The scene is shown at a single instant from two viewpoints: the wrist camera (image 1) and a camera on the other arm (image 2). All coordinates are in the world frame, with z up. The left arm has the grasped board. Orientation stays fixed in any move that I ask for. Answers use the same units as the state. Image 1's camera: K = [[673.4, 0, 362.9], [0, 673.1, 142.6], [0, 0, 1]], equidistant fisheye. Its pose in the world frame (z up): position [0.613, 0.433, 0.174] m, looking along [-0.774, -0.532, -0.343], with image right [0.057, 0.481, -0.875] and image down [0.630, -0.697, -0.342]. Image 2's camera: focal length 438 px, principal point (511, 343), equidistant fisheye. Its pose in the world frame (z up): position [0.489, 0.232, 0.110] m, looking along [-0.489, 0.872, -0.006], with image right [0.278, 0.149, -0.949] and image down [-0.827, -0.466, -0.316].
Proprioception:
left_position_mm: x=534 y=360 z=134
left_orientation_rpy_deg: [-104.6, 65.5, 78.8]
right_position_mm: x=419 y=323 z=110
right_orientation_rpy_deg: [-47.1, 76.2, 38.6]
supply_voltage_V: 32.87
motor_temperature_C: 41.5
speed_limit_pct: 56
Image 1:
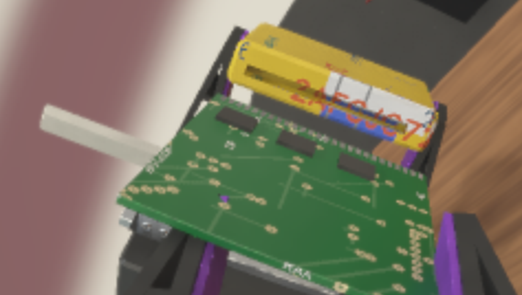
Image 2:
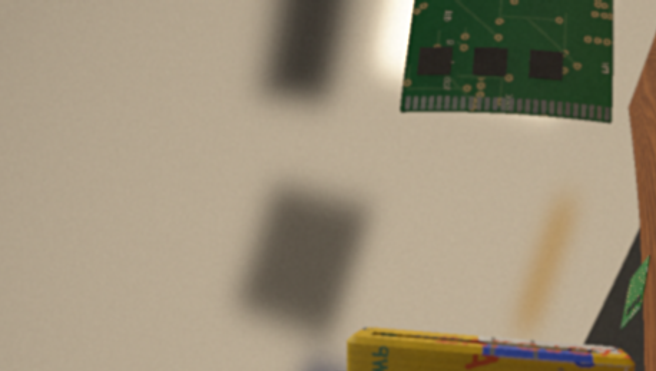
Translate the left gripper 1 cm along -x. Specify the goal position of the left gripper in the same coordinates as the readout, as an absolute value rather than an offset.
x=524 y=360 z=134
